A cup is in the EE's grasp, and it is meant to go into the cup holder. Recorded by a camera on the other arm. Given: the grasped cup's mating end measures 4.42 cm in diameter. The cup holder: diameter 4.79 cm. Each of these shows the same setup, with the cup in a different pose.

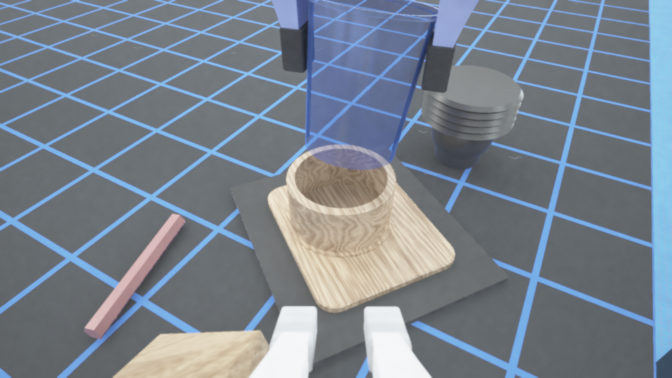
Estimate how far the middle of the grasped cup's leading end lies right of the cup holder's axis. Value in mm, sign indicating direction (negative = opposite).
4.1
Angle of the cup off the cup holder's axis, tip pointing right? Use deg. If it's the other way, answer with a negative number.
-7.0
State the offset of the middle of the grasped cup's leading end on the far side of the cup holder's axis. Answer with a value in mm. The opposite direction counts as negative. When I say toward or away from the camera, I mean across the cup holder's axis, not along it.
2.6
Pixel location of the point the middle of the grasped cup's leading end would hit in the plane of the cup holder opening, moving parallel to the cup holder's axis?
[349, 172]
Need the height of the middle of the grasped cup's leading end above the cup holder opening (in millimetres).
16.3 mm

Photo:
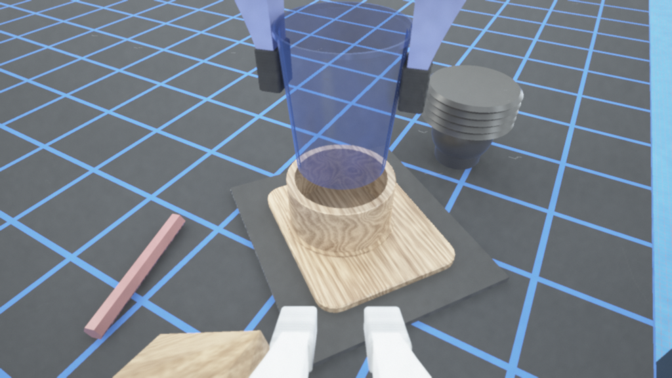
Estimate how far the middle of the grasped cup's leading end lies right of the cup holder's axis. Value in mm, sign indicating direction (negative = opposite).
0.0
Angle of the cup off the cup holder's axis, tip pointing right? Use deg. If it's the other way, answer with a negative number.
0.0
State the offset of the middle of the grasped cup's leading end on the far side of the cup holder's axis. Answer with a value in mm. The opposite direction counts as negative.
0.0
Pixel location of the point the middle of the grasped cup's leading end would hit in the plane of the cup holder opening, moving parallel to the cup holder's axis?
[341, 175]
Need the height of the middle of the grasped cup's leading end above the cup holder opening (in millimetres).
10.2 mm

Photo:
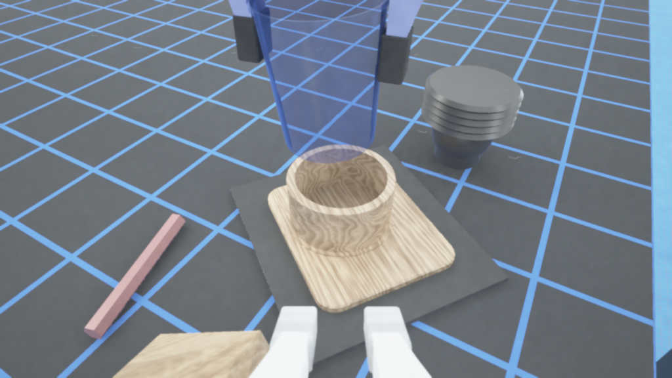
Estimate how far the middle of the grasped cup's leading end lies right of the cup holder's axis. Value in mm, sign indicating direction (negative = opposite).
-5.7
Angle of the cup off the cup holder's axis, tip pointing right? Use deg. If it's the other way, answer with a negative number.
3.1
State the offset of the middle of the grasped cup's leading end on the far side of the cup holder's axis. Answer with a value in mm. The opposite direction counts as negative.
7.4
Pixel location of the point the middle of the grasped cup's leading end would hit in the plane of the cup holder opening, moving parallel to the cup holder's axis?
[330, 166]
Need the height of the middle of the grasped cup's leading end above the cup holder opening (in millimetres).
20.5 mm

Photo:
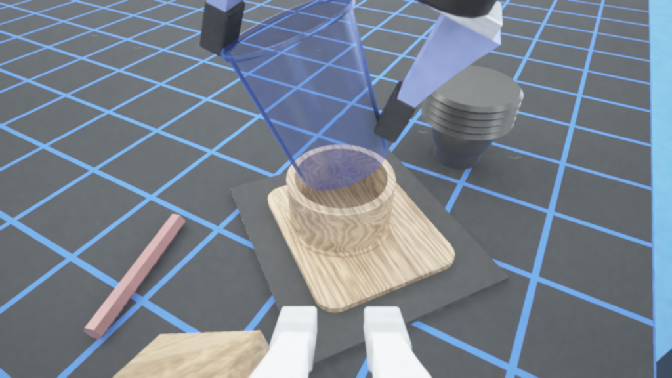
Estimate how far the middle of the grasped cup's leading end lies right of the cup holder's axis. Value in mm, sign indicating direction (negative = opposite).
1.1
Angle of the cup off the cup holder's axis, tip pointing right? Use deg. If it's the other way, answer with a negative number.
20.7
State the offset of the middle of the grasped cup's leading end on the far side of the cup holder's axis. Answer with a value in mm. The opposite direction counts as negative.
-6.7
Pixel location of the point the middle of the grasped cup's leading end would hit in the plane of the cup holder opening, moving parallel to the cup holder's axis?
[343, 184]
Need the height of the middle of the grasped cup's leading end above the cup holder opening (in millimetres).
15.1 mm

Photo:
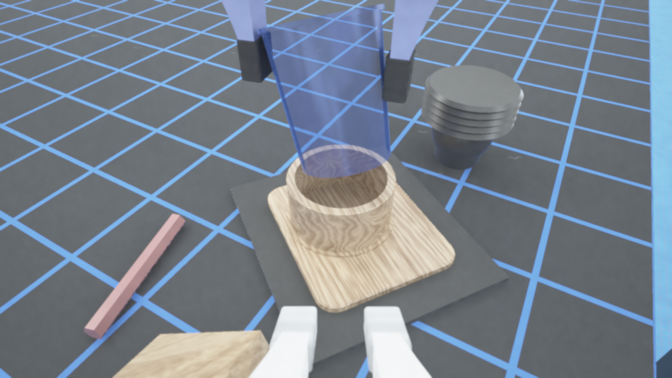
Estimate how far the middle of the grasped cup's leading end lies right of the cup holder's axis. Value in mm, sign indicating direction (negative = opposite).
2.5
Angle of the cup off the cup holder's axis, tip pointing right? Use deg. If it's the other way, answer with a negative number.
11.1
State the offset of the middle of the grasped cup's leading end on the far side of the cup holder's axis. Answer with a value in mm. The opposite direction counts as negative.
-0.8
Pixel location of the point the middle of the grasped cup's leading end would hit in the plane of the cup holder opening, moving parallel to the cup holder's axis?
[345, 176]
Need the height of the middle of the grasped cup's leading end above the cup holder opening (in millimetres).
10.8 mm

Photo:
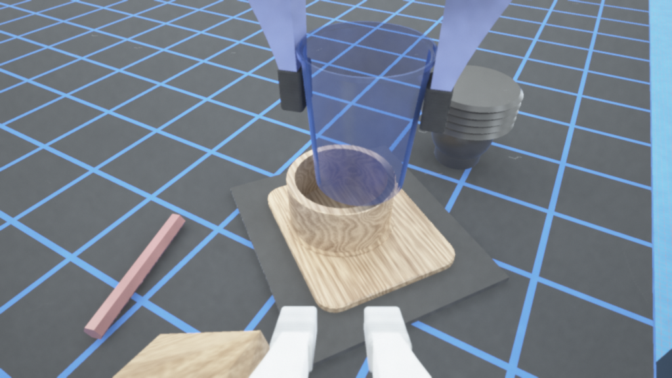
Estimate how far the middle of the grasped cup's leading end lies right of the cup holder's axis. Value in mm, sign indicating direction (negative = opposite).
9.4
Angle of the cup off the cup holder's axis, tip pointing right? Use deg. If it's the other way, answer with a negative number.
-0.1
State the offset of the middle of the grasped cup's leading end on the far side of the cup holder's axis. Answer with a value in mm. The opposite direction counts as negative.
-3.1
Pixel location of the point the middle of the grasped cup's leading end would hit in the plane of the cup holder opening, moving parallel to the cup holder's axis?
[359, 180]
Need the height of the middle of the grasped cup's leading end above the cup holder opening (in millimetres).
3.0 mm

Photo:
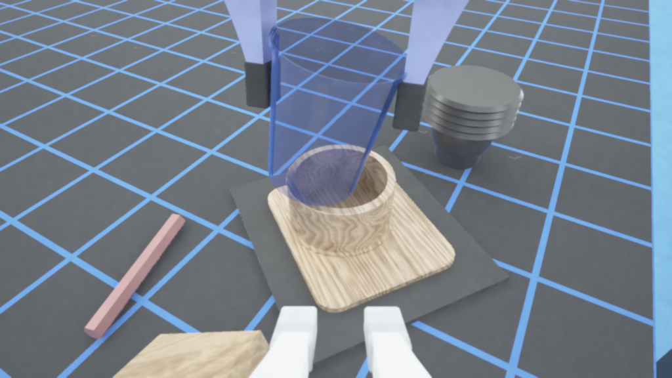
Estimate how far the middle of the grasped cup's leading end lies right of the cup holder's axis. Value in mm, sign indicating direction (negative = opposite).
-14.2
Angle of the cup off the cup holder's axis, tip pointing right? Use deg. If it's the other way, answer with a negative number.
-11.6
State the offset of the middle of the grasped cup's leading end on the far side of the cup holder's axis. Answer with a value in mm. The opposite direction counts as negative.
-4.4
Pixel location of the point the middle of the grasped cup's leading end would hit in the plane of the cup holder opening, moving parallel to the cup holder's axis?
[313, 181]
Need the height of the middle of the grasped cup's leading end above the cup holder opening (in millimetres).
5.1 mm

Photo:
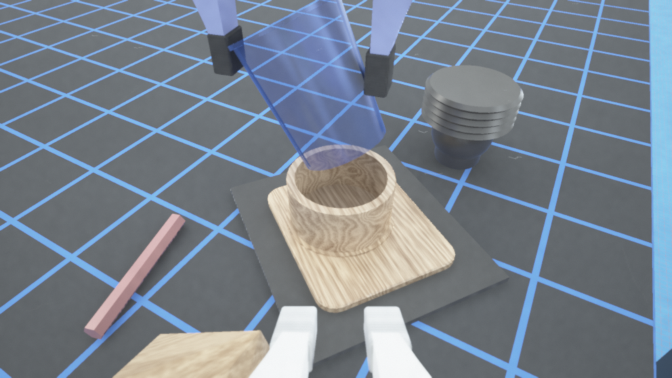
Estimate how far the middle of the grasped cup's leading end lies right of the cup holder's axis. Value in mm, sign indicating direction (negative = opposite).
1.8
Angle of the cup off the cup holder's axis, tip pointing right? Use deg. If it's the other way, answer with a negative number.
25.3
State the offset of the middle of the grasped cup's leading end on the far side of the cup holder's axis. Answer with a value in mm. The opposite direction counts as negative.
7.9
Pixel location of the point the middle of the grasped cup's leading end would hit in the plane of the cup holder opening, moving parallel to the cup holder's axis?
[344, 166]
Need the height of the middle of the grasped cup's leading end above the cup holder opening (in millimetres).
12.7 mm
